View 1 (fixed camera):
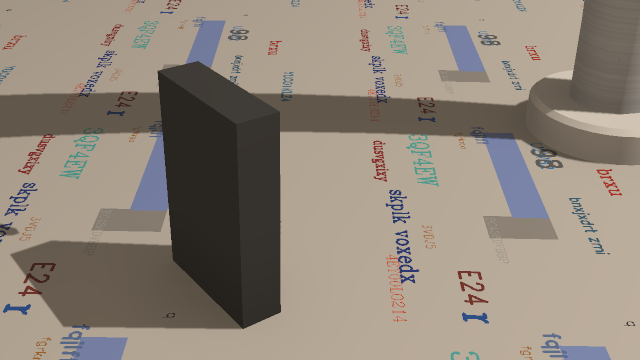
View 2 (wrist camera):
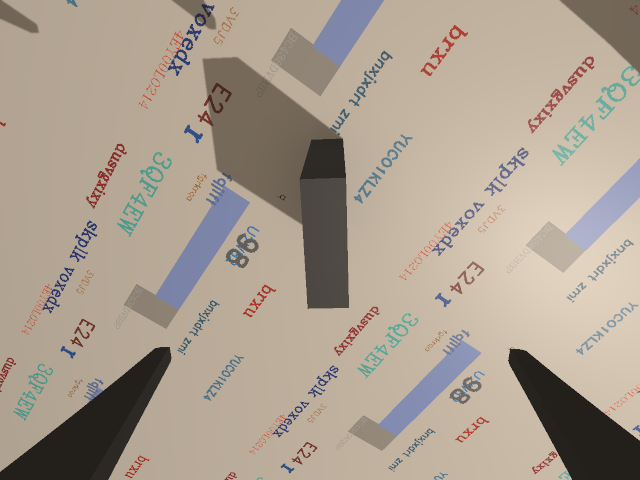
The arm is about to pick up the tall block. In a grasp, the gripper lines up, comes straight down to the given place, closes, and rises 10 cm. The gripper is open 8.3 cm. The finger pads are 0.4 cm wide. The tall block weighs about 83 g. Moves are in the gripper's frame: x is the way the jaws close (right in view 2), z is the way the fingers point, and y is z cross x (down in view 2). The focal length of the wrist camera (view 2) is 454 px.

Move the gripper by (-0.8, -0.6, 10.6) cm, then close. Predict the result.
It's held firmly, and lifts cleanly.

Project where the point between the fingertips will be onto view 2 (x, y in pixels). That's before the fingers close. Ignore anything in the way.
(320, 202)

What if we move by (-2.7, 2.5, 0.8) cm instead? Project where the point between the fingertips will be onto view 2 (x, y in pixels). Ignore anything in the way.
(244, 409)

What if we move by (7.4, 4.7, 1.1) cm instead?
(582, 463)
